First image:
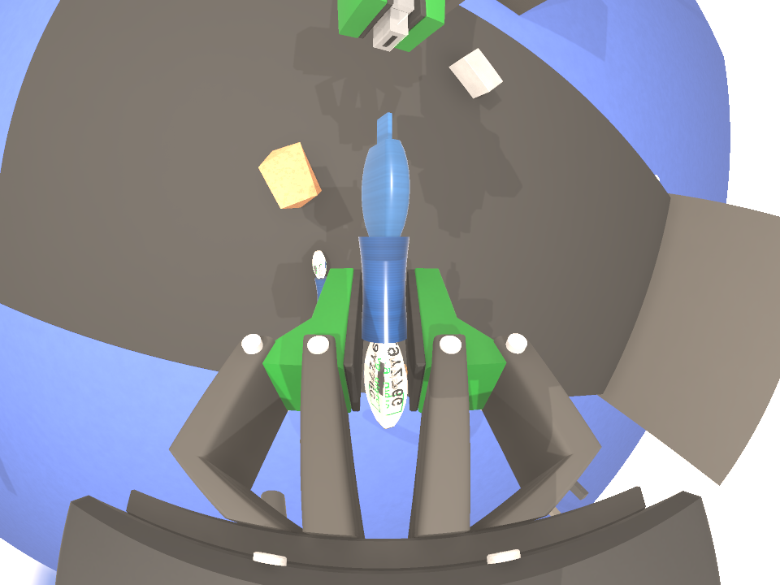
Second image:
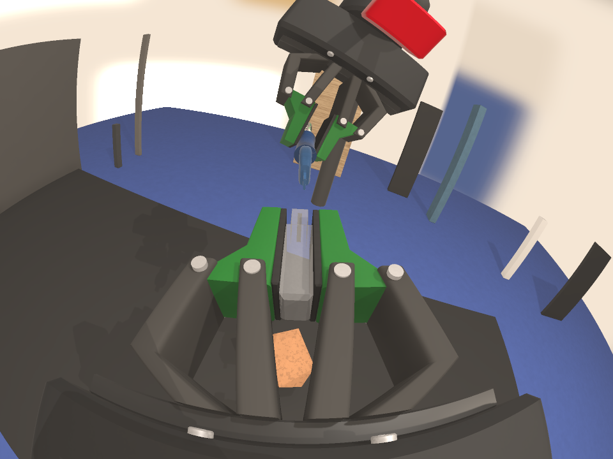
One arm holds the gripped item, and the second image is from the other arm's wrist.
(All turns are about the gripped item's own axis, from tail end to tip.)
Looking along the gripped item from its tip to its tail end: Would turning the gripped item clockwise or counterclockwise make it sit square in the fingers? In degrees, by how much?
clockwise, 27°
